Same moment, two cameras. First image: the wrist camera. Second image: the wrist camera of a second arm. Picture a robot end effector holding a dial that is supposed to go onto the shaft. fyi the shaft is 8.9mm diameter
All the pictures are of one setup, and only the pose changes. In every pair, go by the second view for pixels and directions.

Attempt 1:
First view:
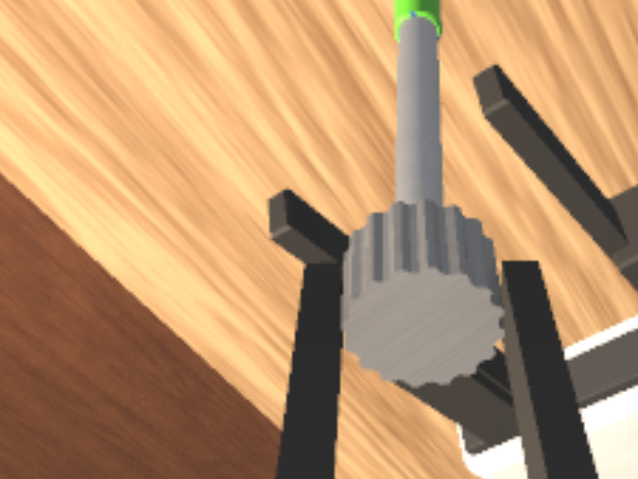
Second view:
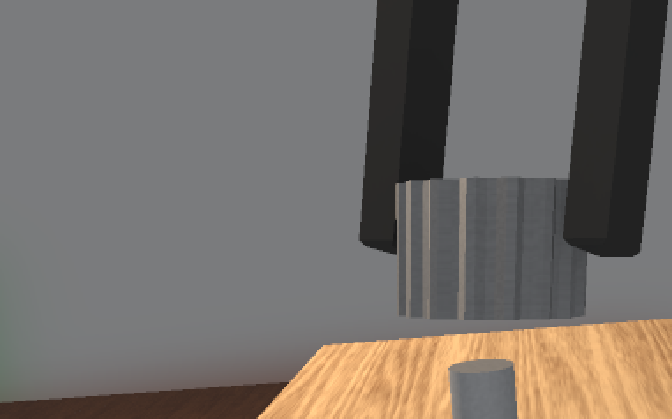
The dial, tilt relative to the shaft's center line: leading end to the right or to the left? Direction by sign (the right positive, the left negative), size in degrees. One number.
-5.0
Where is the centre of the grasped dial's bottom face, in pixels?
(489, 314)

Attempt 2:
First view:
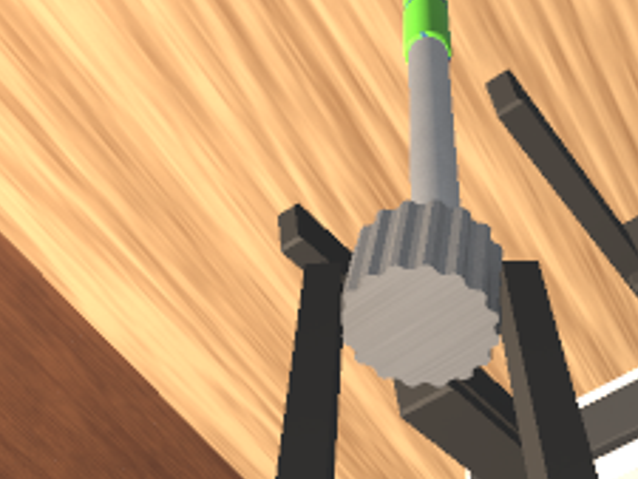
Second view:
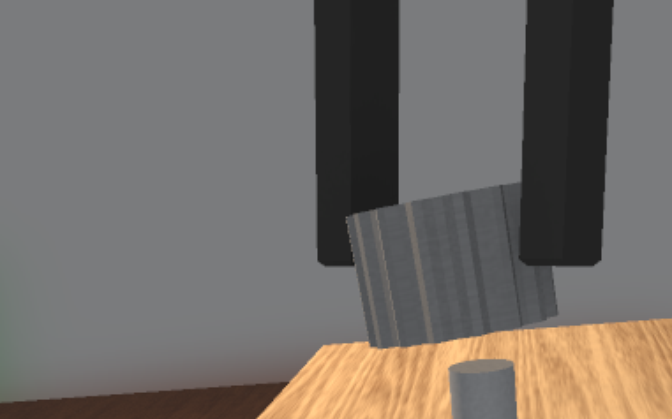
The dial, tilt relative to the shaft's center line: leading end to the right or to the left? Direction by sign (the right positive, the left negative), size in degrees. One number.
4.9
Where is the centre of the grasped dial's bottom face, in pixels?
(463, 329)

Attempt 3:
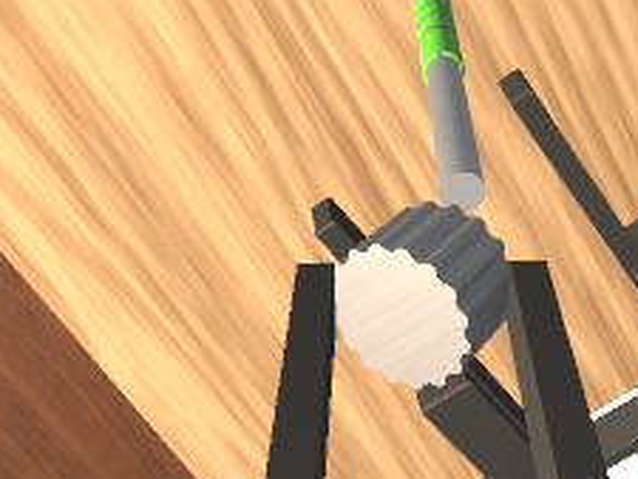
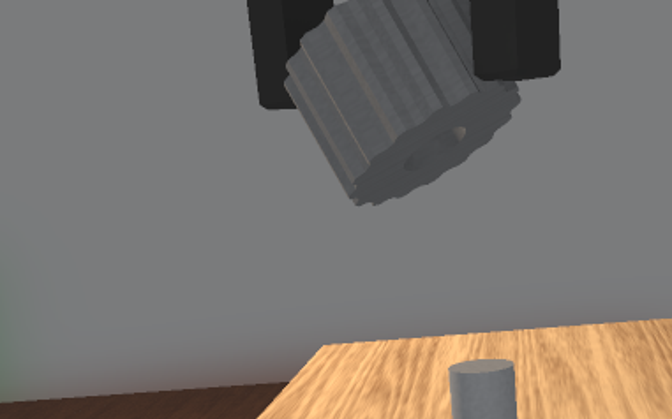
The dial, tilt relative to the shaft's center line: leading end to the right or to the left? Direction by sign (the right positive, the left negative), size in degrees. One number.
25.2
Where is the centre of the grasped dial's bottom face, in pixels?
(434, 149)

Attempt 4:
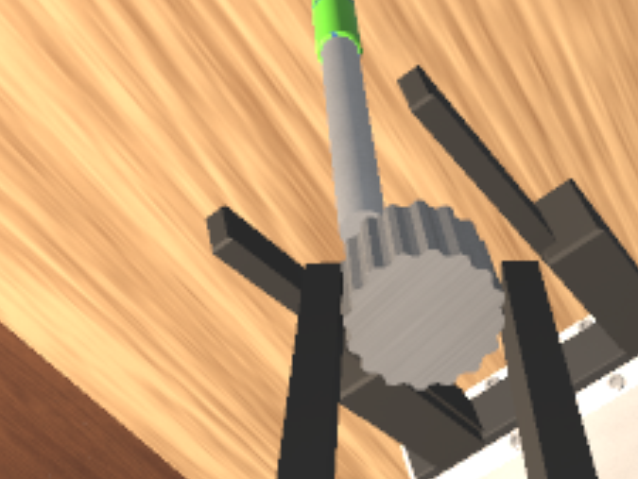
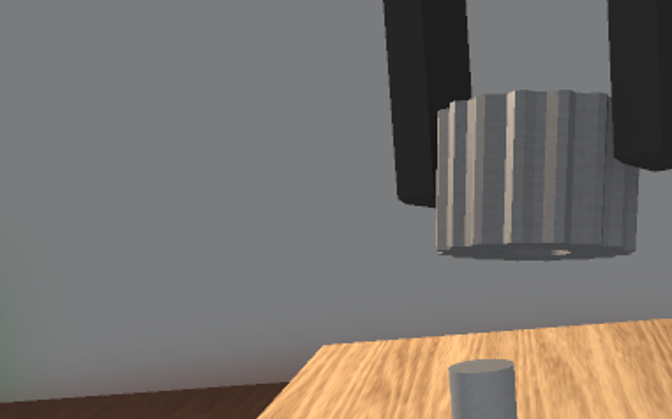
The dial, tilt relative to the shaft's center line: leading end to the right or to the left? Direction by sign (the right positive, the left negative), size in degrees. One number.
-5.0
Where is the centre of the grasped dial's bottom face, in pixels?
(534, 252)

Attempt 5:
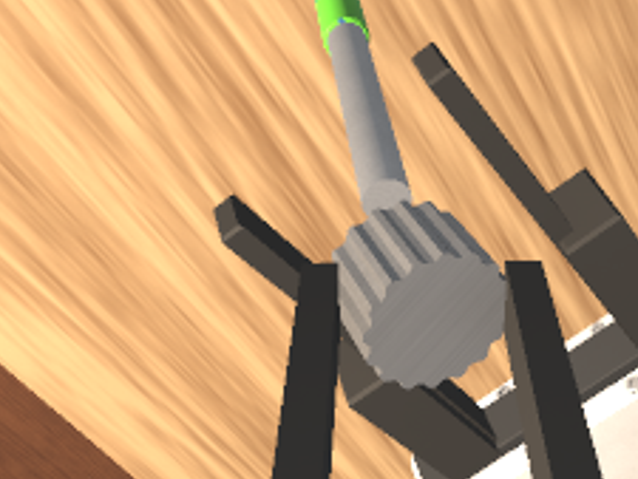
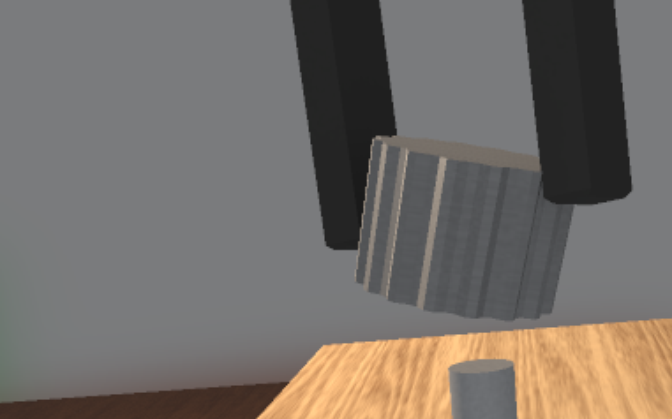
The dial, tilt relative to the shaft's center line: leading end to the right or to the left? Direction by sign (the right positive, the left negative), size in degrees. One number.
-14.0
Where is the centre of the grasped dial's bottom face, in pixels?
(453, 293)
